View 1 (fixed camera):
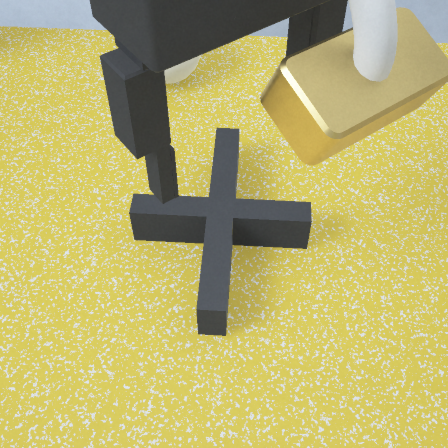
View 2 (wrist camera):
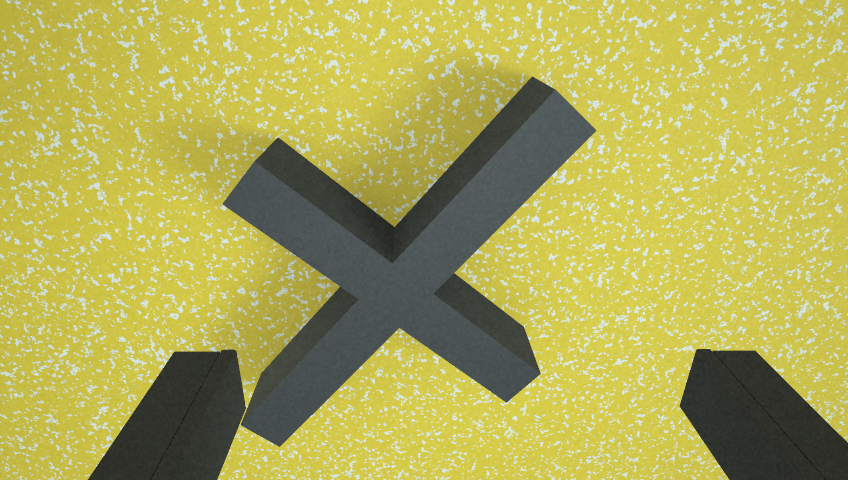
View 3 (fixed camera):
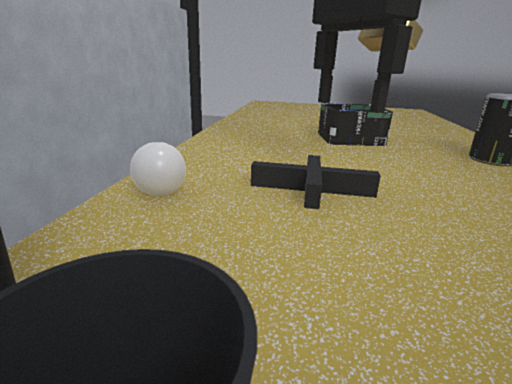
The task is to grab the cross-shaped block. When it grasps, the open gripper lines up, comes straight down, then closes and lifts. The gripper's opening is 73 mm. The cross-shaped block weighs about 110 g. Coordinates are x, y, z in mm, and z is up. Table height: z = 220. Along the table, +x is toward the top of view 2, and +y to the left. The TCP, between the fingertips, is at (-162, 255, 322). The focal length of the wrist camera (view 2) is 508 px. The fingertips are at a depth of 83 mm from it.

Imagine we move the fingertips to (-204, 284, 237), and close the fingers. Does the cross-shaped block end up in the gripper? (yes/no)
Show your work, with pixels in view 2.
Open fingertips: (248, 313) and (458, 313)
Their height above the table: 17 mm
Way in: a finger hits the cross-shaped block at (466, 345).
Answer: no

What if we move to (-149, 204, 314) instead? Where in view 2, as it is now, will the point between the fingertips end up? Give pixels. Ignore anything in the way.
(763, 282)

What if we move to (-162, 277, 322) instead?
(331, 380)

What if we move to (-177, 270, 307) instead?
(384, 391)

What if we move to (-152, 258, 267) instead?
(435, 203)

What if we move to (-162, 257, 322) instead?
(454, 378)

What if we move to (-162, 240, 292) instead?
(522, 285)

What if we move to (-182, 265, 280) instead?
(408, 332)
